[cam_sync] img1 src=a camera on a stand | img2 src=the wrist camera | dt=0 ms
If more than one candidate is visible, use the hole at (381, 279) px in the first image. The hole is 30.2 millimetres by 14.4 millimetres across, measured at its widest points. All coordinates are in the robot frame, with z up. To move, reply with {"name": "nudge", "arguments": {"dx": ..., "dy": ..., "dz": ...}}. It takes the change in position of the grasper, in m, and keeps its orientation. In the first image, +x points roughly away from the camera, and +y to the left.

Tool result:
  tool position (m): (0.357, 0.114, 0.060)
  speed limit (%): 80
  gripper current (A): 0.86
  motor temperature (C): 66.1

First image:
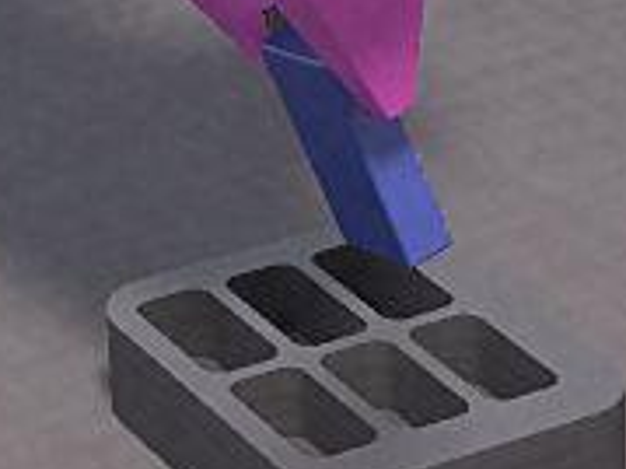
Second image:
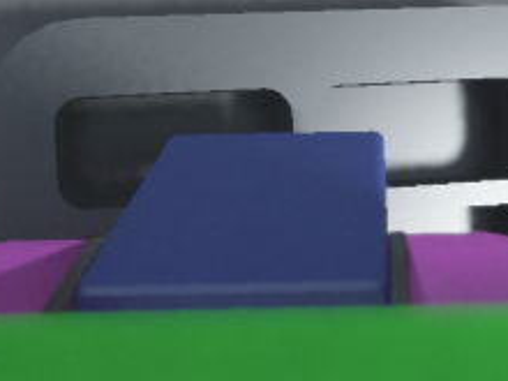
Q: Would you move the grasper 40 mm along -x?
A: {"name": "nudge", "arguments": {"dx": -0.040, "dy": 0.000, "dz": 0.000}}
